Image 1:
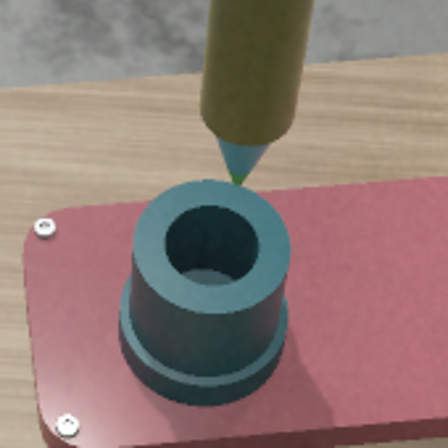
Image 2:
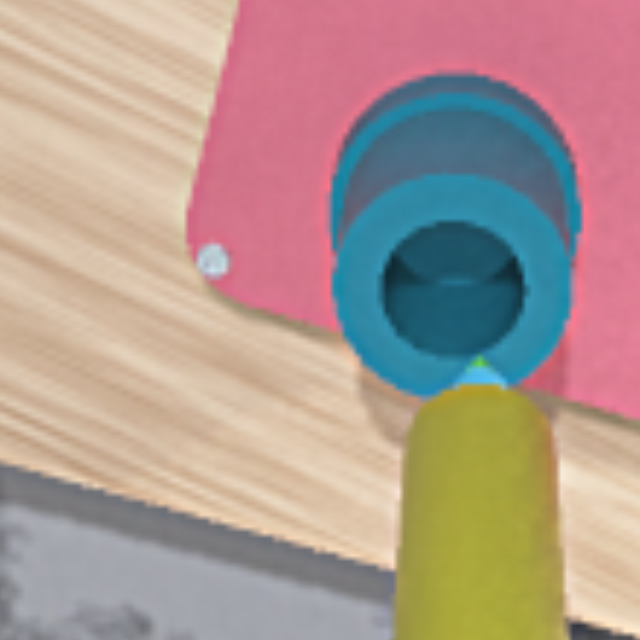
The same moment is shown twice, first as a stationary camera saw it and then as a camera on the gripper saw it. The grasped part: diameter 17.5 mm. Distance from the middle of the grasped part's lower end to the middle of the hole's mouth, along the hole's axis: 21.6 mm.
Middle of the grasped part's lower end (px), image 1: (237, 182)
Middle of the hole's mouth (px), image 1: (211, 245)
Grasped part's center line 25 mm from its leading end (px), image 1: (247, 105)
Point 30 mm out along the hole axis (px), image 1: (222, 159)
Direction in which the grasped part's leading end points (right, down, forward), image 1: [-0.01, 0.59, 0.80]
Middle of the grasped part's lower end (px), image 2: (479, 365)
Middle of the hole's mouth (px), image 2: (452, 291)
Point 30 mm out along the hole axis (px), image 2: (450, 388)
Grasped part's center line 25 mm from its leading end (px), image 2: (479, 456)
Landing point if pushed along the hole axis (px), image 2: (479, 296)
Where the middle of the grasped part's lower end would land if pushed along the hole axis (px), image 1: (229, 242)

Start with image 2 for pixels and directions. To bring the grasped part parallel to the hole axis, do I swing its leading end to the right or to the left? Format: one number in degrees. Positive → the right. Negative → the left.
0
